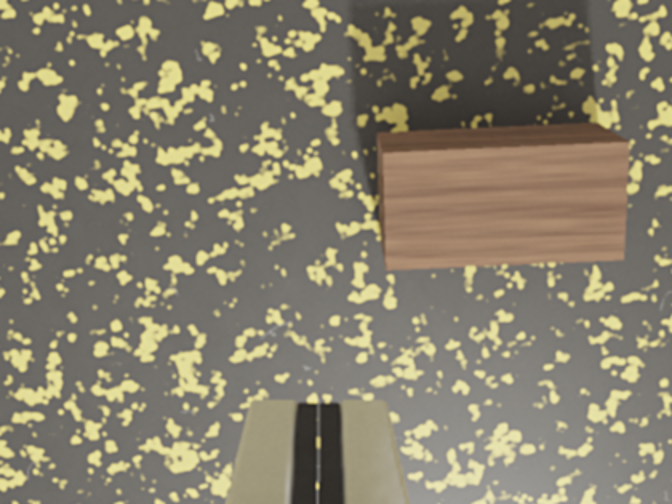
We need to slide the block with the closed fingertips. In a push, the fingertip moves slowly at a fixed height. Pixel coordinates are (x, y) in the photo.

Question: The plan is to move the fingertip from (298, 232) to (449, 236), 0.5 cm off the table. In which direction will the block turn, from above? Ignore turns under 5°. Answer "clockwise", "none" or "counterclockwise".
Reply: counterclockwise
